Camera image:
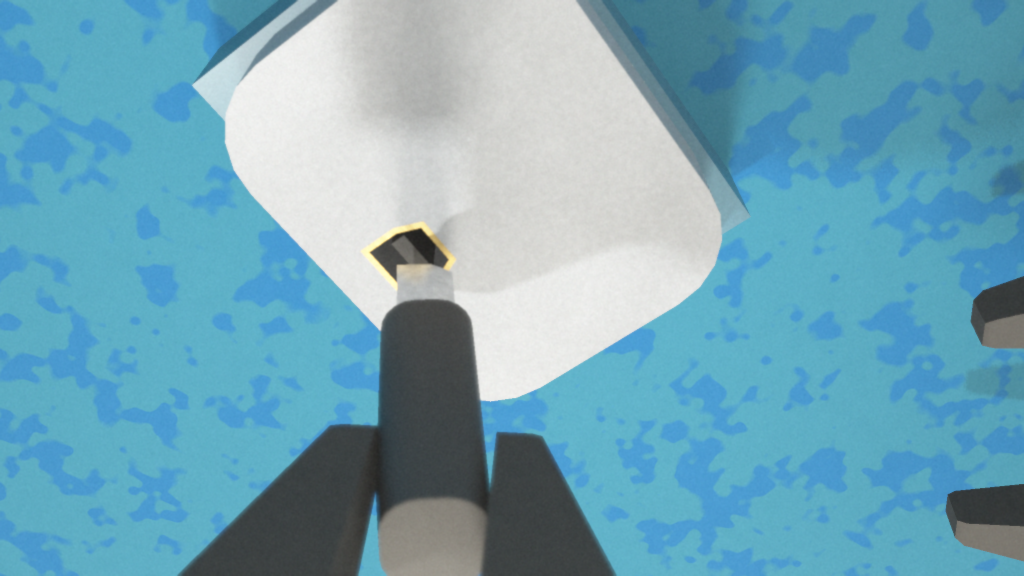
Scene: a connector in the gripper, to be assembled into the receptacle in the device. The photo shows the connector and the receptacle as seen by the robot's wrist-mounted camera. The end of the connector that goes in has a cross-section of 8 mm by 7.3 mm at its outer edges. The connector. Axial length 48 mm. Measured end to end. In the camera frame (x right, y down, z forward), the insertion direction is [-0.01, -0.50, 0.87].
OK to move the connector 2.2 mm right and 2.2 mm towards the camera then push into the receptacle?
No. That move goes the wrong way. Tilt the connector's tail end 4 degrees left, pivoting on its tip. Twist it 38 degrees counterclockwise, as seen from its tail end. Shift the connector 2.2 mm left and 2.2 mm towards the camera. Then slide it straight in.

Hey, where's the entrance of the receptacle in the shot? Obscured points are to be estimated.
(412, 259)

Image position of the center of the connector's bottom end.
(425, 289)

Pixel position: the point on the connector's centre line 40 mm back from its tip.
(432, 490)

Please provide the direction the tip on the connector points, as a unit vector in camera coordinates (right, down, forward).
[-0.08, -0.51, 0.86]

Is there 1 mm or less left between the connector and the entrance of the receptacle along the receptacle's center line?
no

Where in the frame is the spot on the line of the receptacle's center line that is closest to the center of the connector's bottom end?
(410, 273)

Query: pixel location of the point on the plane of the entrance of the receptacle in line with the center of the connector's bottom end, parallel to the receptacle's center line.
(426, 275)

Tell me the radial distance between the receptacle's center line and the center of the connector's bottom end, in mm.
3.2 mm
